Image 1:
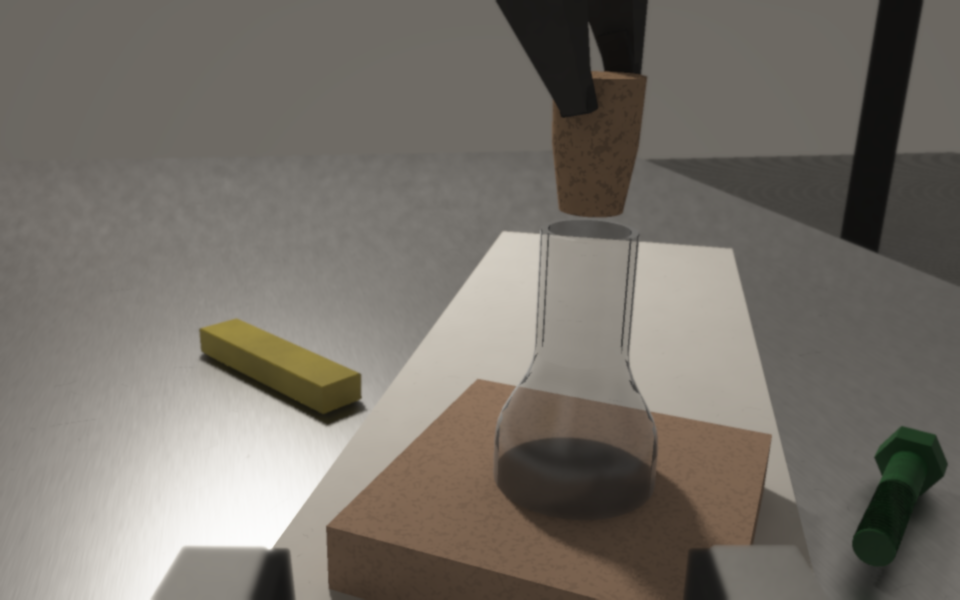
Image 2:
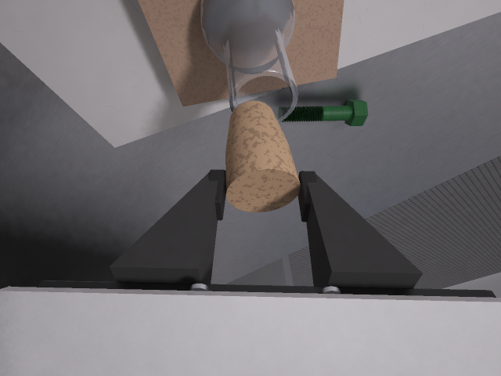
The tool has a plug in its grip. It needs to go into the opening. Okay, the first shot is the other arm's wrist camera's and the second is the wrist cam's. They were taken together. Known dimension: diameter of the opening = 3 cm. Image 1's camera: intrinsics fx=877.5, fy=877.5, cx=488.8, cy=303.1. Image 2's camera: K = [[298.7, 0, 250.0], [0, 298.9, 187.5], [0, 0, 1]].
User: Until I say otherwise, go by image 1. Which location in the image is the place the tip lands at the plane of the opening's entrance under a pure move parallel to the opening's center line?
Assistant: [589, 235]
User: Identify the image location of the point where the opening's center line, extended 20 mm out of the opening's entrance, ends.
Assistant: [593, 174]
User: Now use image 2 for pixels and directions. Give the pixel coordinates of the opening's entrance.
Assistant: [264, 101]
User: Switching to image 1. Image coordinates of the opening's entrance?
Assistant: [589, 229]
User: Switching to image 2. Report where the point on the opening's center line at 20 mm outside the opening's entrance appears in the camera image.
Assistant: [269, 128]
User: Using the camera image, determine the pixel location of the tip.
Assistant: [252, 118]
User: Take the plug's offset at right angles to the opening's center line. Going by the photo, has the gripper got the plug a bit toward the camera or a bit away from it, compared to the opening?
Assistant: A bit away from the camera, 2 mm.
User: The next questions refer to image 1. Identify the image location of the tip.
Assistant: [590, 210]
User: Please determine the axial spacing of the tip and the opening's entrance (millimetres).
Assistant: 9 mm
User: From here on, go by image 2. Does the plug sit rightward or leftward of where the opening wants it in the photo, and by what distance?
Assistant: Leftward, 7 mm
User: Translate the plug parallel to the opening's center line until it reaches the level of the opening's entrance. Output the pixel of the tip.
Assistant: [250, 107]
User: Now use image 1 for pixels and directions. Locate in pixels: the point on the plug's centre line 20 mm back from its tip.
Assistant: [594, 152]
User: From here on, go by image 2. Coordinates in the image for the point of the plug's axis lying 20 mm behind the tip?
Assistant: [256, 147]
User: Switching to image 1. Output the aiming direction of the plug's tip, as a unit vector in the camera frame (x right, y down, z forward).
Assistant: [-0.03, 0.94, 0.33]
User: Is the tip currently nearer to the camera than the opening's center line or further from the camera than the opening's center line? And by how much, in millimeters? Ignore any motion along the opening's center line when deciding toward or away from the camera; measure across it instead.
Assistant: Nearer, 8 mm
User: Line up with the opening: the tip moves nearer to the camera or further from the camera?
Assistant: Further
